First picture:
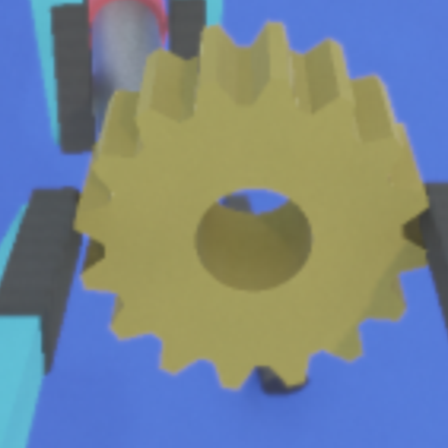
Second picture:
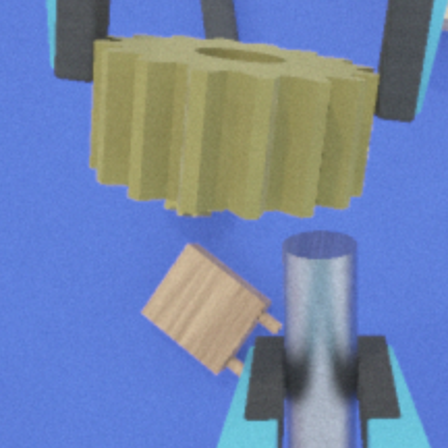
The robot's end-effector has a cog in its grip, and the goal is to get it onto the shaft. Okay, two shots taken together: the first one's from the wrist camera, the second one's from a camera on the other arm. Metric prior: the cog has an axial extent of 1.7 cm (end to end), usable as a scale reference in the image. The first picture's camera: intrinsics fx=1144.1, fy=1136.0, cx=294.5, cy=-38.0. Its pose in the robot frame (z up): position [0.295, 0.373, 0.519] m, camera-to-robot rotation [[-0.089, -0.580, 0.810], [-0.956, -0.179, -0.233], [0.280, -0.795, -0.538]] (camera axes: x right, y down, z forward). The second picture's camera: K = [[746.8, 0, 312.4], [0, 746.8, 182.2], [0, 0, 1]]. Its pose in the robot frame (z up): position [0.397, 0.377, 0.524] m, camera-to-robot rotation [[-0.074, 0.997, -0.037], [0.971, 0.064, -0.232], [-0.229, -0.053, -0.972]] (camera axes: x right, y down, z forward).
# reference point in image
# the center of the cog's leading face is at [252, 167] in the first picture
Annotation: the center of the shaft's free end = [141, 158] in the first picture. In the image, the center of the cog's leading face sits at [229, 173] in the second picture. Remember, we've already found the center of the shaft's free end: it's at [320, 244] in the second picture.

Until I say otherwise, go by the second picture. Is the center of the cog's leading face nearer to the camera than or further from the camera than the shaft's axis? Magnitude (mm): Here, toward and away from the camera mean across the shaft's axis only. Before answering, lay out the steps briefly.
The second picture: leading end at [229, 173], shaft at [320, 244]
The first picture: leading end at [252, 167], shaft at [141, 158]
Let g be the gap along the axis, d the offset away from the second picture's camera, and s the offset to the right in the second picture
s ≈ -13.0 mm
In the second picture it looks 10.0 mm out along the axis: 0.92 g + 0.38 d + 0.02 s = 10.0
In the first picture it looks 2.9 mm out along the axis: 0.43 g + 0.9 d - 0.01 s = 2.9
Solving: g = 12.3 mm, d = -2.8 mm
=> nearer, 2.8 mm

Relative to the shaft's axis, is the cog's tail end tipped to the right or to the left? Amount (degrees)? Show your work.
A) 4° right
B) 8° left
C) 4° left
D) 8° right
Leading end at [229, 173]
10 mm back along its center line: [236, 104]
If it were straight, that would be at [225, 104]
The difference has a component of 10.0 px to the right
At about 7.31 px/mm, that's 10.0 / 7.31 = 1.4 mm
Its tail end leans asin(1.4 / 10) = 8° that way, so its leading end points to the left
=> D

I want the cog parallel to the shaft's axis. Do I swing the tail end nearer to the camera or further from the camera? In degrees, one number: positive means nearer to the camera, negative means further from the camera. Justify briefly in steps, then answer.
If it were straight, the cog would be seen about 73° from end-on
It's seen about 74° from end-on
Its tail end leans 74 - 73 = 1° further from the camera, so its leading end points nearer to the camera
=> 1

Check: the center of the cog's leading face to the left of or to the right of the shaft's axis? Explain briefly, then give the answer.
Leading end at [229, 173], shaft at [320, 244]
Gap along the axis ≈ 12.3 mm
Pushed straight on, it lands at [232, 254]
Its miss has a component of 87.4 px to the left
Scale that way ≈ 6.74 px/mm
Offset = 87.4 / 6.74 = 13.0 mm
=> left
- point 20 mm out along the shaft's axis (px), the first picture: [150, 234]
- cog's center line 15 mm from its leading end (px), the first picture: [253, 232]
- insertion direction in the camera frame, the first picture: [-0.18, -0.27, 0.95]
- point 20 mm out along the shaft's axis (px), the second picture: [319, 114]
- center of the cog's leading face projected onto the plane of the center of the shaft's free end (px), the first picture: [238, 126]

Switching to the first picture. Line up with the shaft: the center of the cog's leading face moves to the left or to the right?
left

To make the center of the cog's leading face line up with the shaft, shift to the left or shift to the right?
left
